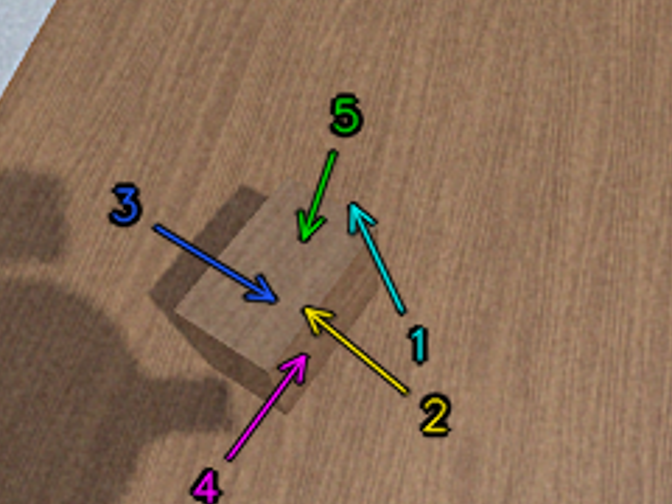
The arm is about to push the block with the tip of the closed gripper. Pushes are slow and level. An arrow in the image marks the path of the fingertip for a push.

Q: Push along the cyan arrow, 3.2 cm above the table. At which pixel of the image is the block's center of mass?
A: (287, 299)

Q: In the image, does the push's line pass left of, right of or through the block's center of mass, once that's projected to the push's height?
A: Right of it

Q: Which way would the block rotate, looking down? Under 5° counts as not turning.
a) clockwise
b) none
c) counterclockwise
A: c
